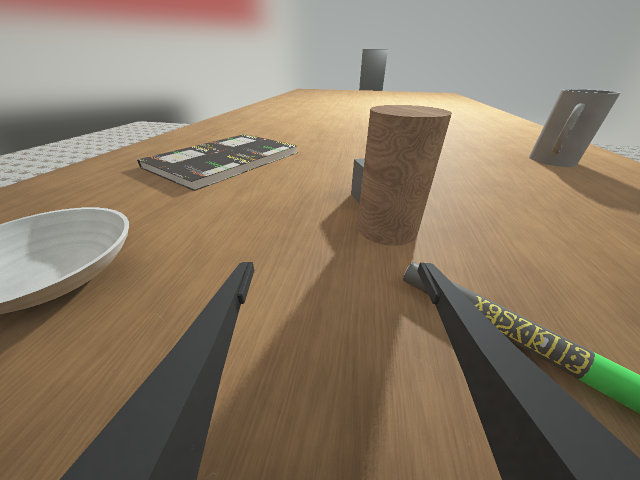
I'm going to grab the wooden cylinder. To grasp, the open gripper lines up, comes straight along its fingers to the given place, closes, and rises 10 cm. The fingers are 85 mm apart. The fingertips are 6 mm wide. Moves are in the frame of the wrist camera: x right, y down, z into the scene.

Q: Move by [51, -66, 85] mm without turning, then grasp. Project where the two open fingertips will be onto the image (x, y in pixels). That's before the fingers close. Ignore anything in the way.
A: [340, 177] and [439, 178]

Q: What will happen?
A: It's held firmly, and lifts cleanly.

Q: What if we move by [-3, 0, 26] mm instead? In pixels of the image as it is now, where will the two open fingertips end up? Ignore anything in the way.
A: [260, 261] and [397, 262]
